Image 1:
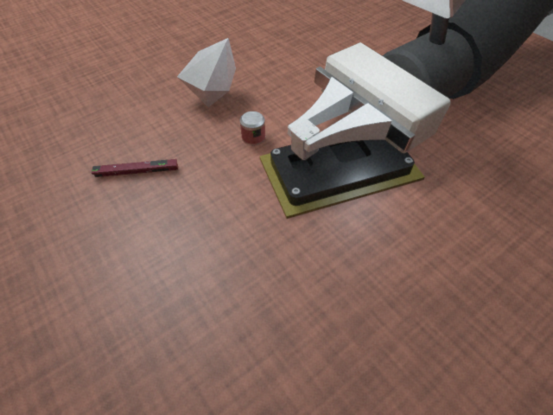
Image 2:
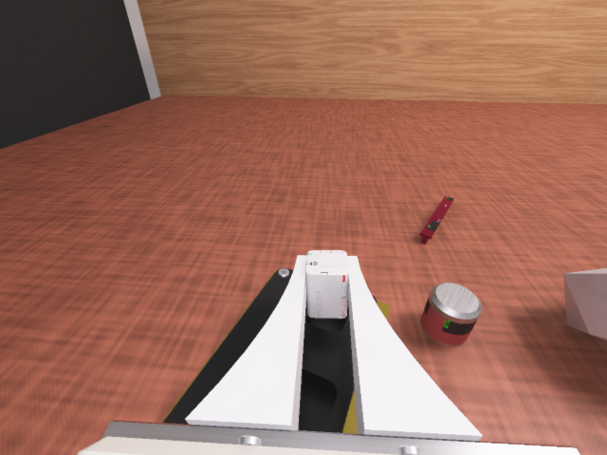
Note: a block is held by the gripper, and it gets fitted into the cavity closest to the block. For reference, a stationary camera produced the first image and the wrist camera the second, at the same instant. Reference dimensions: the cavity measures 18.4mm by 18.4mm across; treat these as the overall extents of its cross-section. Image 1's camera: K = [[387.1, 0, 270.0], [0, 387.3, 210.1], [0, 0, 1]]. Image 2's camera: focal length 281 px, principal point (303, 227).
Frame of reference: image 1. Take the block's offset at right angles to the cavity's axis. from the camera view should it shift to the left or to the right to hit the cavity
to the left
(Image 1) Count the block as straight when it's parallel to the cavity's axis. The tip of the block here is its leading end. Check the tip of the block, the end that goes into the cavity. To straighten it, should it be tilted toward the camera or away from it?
Toward the camera
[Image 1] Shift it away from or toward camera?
Toward
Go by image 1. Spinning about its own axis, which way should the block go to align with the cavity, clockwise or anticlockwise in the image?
It should go clockwise.
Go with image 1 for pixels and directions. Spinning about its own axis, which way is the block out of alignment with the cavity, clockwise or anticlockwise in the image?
It's out anticlockwise.
